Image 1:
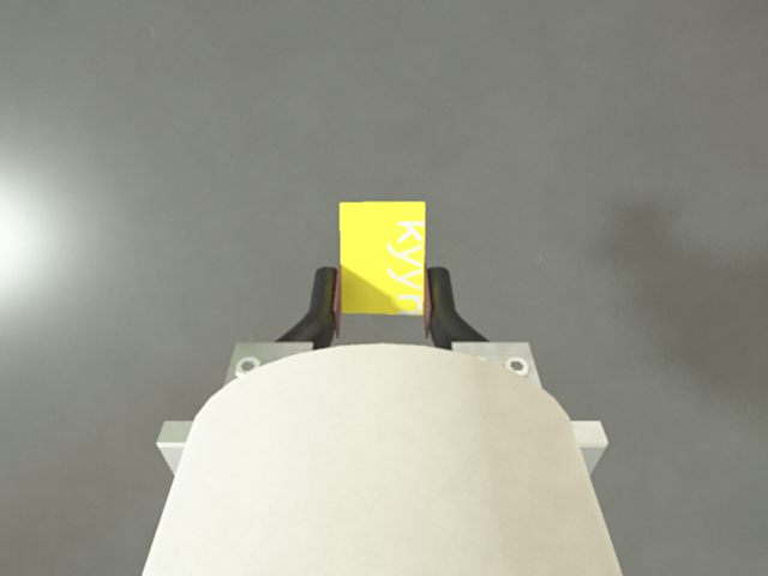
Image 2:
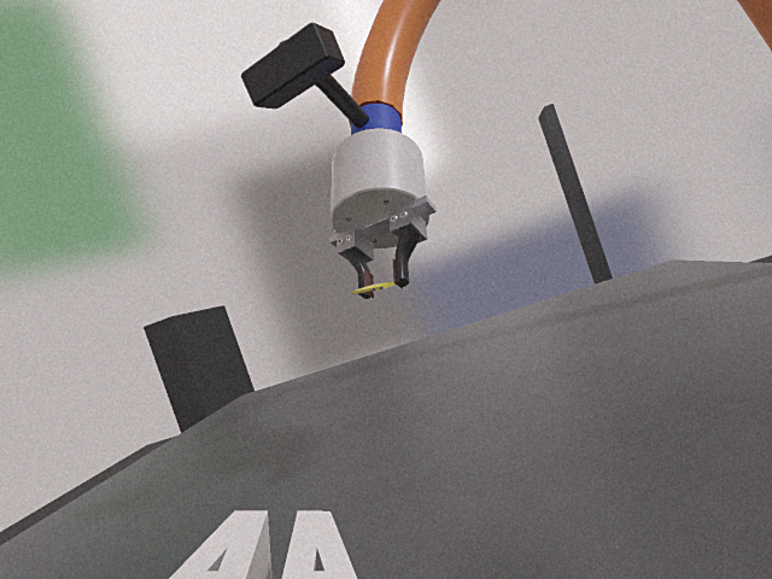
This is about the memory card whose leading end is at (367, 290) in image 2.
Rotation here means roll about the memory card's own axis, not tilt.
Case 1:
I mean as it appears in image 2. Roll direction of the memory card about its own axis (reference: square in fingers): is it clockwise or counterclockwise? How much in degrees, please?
Clockwise, 8°
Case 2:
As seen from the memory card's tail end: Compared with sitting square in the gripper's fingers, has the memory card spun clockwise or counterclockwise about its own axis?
Counterclockwise
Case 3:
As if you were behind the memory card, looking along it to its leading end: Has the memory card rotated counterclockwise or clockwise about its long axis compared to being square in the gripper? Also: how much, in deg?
Counterclockwise, 8°
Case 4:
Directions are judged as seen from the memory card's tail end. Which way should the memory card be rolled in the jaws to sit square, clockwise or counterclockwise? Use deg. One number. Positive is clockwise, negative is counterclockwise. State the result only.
8
